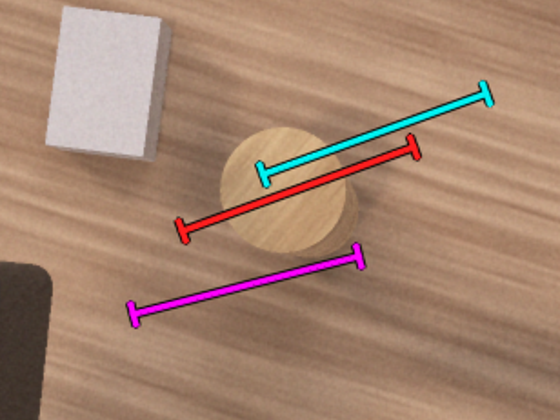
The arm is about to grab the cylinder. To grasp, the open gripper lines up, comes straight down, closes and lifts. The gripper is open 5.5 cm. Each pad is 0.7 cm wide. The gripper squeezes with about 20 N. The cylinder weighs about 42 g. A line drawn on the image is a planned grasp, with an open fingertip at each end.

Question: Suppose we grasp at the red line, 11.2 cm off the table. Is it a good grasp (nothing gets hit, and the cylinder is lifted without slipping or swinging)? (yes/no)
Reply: yes
